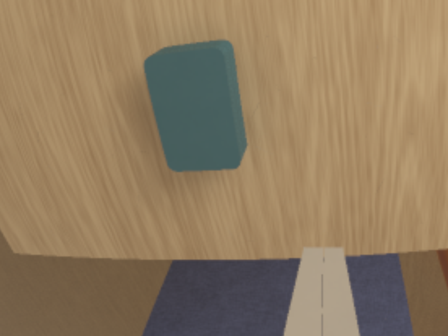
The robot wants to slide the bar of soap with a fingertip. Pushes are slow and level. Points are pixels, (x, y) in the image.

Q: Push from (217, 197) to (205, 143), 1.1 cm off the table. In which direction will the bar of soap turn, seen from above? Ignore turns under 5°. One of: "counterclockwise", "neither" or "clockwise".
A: neither
